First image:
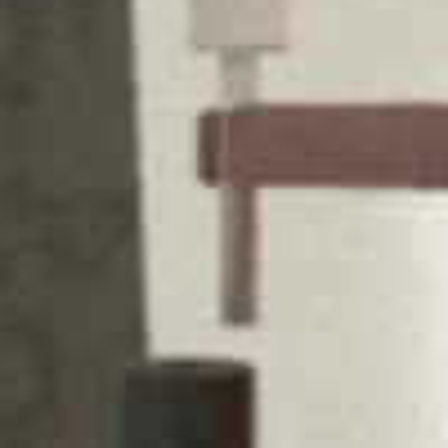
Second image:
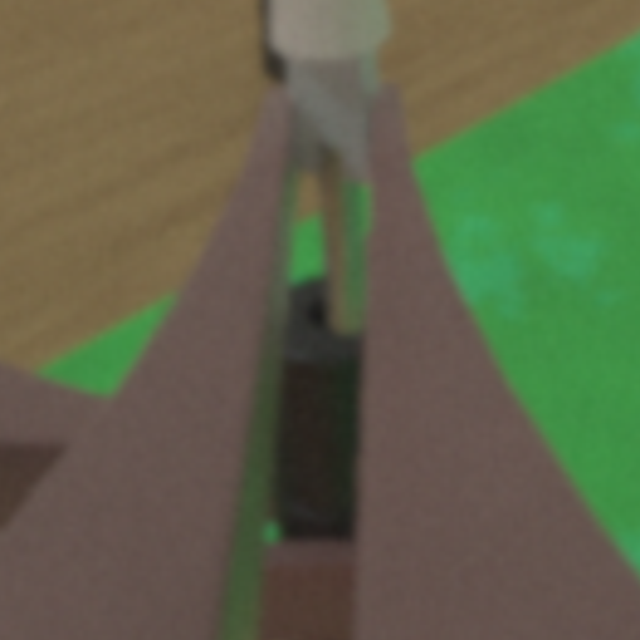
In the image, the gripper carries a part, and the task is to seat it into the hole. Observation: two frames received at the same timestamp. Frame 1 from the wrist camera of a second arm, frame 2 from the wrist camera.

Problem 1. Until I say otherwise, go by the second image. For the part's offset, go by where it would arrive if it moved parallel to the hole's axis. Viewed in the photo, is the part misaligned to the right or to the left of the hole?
Right
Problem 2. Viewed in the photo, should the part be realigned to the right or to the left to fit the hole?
Left
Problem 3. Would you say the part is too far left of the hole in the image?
No
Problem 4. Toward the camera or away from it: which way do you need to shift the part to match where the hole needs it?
Away
